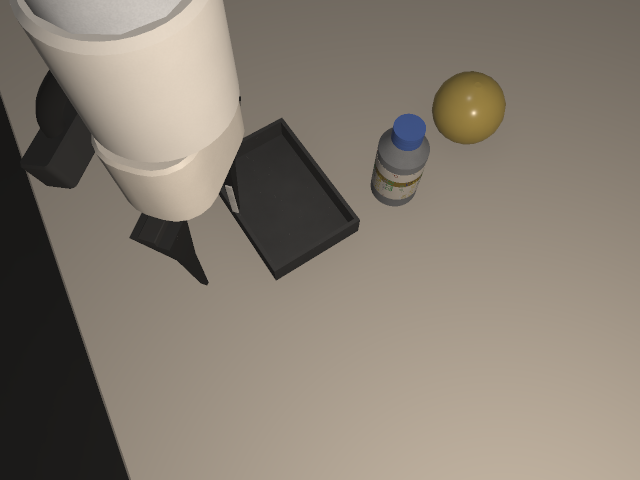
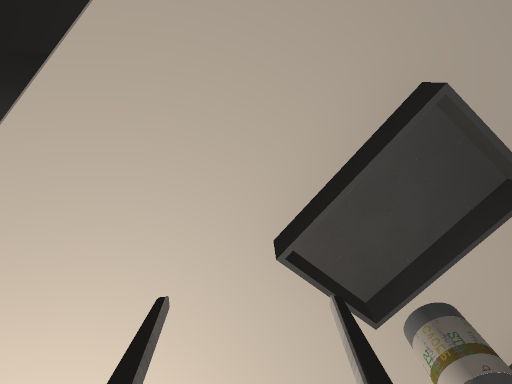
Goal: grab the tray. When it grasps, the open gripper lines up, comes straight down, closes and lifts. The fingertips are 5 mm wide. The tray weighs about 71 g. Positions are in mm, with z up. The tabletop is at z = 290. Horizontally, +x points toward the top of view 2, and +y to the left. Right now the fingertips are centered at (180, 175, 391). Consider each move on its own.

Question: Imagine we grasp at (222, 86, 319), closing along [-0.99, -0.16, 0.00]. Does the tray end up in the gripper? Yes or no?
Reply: No

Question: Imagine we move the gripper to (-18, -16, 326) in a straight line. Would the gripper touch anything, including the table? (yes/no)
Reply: yes

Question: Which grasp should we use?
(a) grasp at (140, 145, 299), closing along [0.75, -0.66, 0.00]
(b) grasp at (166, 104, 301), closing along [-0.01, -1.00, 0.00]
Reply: (a)
